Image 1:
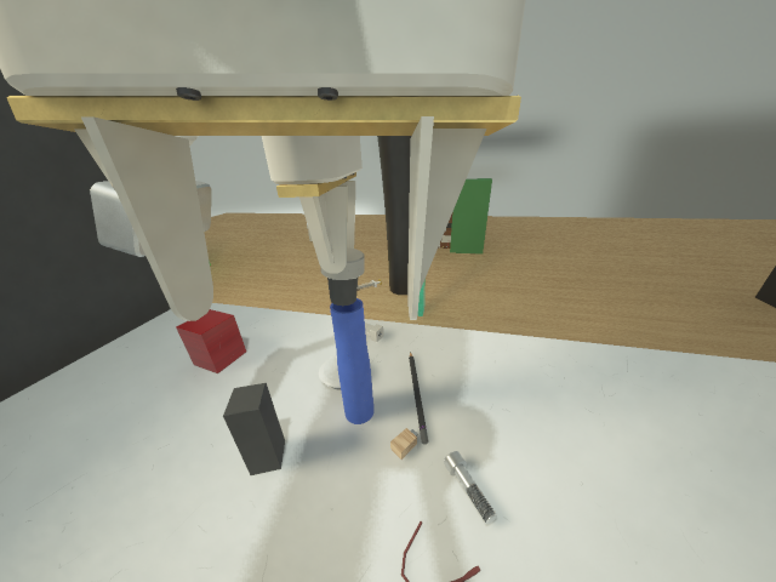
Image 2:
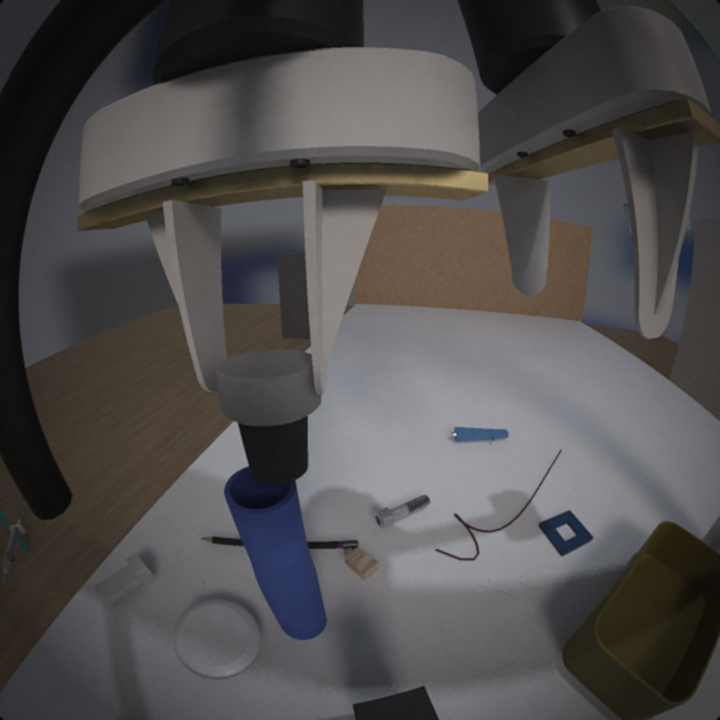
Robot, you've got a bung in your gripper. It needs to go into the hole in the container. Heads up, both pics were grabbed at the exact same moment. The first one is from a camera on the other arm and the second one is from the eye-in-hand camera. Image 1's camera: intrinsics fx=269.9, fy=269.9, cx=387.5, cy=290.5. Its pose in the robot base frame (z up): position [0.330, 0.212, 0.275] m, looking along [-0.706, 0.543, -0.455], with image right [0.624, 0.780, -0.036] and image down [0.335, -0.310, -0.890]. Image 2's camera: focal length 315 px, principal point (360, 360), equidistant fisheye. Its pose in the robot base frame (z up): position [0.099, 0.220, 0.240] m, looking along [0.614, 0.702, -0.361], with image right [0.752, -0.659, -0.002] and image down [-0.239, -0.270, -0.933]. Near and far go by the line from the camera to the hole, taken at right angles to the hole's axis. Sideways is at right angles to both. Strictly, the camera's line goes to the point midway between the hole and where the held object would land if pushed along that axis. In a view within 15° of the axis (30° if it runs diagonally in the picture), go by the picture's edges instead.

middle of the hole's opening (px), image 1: (346, 305)
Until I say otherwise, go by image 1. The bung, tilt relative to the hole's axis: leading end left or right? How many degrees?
left, 5°
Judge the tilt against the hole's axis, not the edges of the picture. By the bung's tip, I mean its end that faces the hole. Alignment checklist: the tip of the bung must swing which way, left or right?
right
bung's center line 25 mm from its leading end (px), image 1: (342, 273)
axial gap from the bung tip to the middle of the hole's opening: 12.0 mm
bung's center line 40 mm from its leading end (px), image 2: (267, 369)
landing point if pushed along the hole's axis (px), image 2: (283, 487)
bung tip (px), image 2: (279, 466)
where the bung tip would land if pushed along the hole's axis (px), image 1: (344, 310)
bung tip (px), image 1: (343, 299)
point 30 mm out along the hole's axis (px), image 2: (246, 427)
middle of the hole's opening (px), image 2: (259, 486)
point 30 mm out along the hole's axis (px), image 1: (343, 276)
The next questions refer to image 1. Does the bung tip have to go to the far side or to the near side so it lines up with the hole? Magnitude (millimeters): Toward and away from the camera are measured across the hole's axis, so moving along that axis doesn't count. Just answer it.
far side, 10.0 mm
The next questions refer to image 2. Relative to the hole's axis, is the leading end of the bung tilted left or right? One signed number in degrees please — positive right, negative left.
-2
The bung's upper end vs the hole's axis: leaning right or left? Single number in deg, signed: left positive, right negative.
-2
